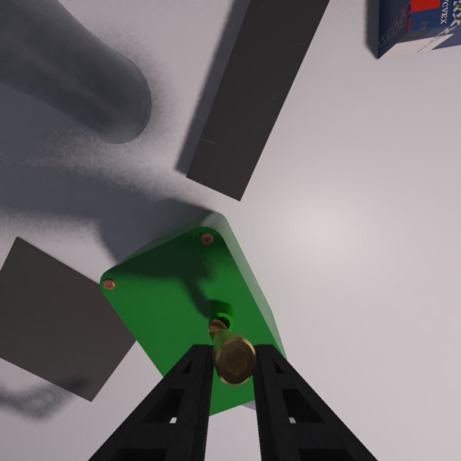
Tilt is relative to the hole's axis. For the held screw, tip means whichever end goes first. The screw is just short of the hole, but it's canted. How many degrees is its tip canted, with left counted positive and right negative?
+10.4°
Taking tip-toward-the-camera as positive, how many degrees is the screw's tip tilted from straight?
-30.2 degrees
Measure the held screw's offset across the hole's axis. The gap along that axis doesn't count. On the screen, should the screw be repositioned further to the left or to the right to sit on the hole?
It should be repositioned further to the right.
